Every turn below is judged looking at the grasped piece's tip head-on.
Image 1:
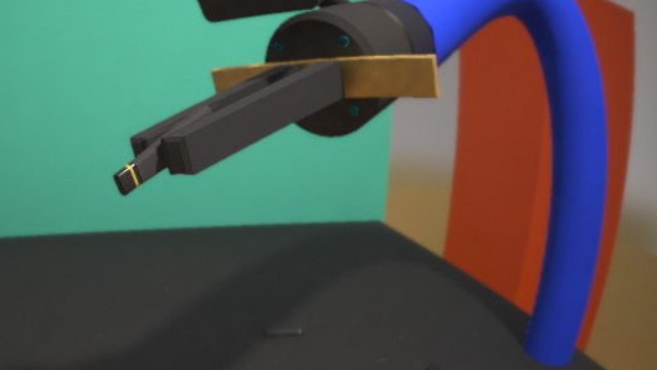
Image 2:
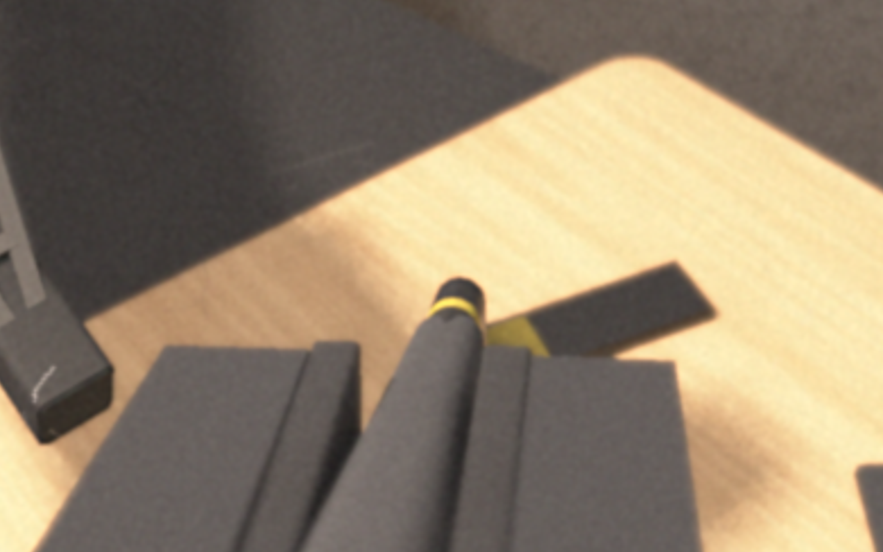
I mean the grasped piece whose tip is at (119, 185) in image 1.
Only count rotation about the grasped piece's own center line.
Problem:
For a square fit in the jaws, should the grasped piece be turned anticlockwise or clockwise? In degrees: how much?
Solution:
Anticlockwise, 1°
